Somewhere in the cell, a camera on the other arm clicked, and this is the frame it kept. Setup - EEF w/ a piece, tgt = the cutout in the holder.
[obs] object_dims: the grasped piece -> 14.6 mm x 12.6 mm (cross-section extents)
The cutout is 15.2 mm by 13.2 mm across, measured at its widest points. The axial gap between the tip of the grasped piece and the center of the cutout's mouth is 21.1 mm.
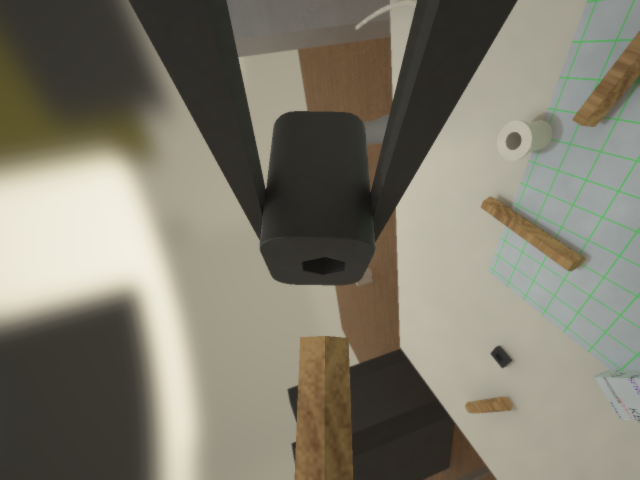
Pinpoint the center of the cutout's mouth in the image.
[324, 267]
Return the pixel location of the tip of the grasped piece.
[324, 339]
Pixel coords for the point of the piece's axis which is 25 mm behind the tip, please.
[323, 451]
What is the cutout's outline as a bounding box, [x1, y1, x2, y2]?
[302, 258, 346, 274]
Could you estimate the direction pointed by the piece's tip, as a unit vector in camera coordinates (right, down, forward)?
[0.01, -0.90, 0.43]
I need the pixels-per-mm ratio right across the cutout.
3.3
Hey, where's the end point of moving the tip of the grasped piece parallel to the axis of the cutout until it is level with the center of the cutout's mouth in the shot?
[324, 267]
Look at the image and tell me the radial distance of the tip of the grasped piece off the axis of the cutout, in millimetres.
0.0 mm
